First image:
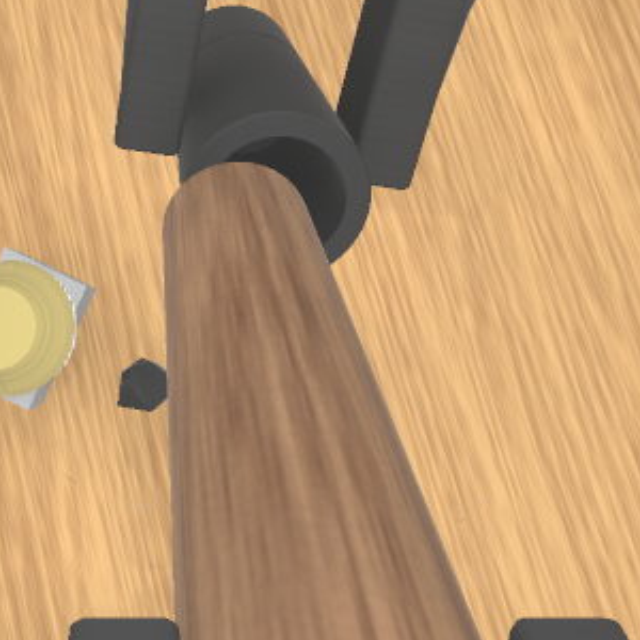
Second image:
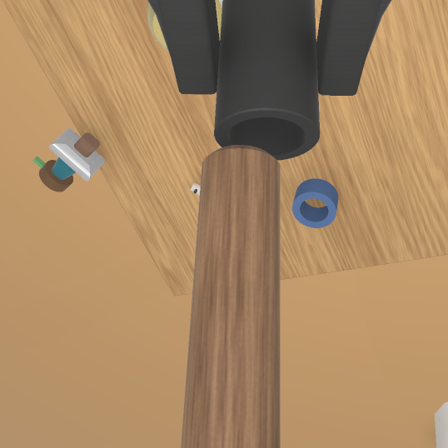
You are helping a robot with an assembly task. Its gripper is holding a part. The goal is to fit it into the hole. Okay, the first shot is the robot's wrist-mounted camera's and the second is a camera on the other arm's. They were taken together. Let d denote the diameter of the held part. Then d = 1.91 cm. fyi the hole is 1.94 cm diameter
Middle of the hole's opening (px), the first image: (276, 201)
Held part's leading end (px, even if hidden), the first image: (234, 222)
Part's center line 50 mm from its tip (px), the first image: (293, 506)
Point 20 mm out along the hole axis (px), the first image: (300, 274)
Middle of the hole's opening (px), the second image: (266, 137)
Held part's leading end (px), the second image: (241, 159)
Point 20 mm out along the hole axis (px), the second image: (265, 212)
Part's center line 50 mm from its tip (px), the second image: (233, 377)
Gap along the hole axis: 5.4 mm
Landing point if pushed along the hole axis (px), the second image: (242, 140)
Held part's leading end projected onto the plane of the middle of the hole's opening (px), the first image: (230, 205)
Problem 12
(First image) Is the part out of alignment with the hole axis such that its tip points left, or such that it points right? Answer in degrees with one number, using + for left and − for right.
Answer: 0
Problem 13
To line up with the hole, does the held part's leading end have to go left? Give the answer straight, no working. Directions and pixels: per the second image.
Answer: No
